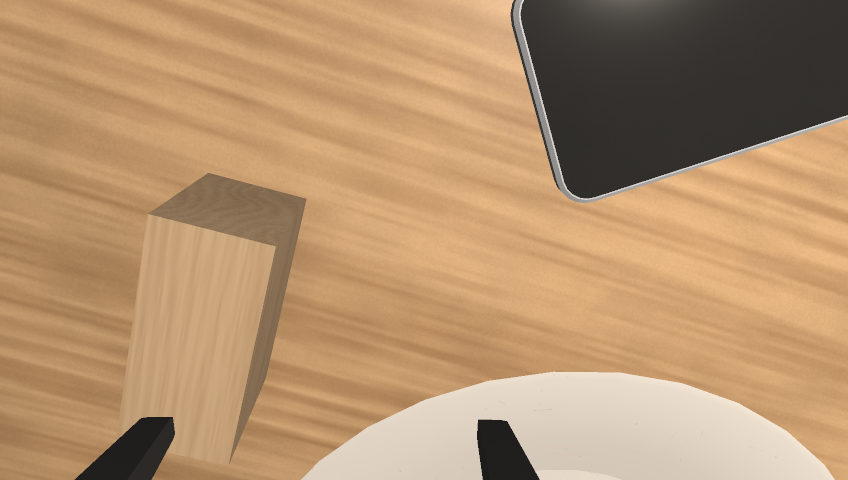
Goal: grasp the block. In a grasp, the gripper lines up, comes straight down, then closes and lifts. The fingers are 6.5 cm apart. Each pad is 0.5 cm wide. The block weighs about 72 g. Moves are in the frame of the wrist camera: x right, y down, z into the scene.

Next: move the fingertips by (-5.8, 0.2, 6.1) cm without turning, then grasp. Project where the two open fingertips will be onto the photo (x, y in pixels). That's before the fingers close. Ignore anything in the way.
(72, 370) and (279, 373)

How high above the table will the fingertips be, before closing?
3.2 cm

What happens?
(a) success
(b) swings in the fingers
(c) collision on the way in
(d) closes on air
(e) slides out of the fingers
a

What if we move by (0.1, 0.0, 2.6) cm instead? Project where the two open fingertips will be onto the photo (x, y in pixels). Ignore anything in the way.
(219, 395) and (471, 397)

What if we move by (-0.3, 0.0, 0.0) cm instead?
(158, 425) and (462, 428)

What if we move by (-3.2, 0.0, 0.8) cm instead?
(50, 413) and (337, 416)

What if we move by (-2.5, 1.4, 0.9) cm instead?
(81, 473) and (365, 475)

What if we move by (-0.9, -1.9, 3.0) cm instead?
(188, 319) and (434, 322)
